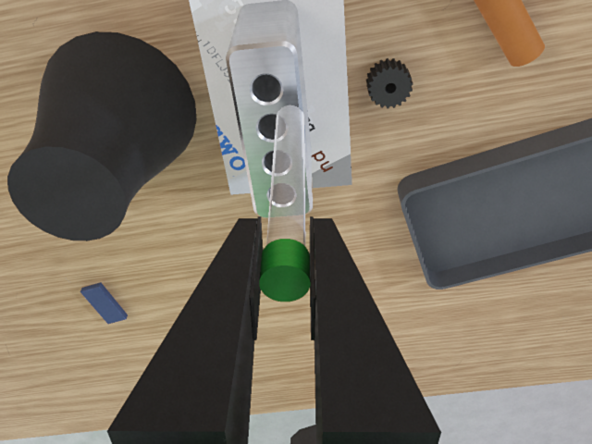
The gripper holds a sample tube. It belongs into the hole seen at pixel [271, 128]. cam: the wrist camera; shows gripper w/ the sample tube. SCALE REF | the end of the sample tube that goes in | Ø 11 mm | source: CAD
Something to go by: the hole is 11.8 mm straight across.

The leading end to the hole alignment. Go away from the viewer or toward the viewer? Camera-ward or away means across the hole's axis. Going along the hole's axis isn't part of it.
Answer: away
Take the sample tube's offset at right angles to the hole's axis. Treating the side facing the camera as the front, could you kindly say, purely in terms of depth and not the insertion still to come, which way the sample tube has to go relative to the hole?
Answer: Toward the back
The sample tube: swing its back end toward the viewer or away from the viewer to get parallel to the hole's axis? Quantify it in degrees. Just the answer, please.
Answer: 0.0°
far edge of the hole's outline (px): [271, 140]
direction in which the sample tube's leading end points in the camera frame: [0.01, -0.61, 0.79]
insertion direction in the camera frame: [0.01, -0.61, 0.79]
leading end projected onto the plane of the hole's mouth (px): [290, 107]
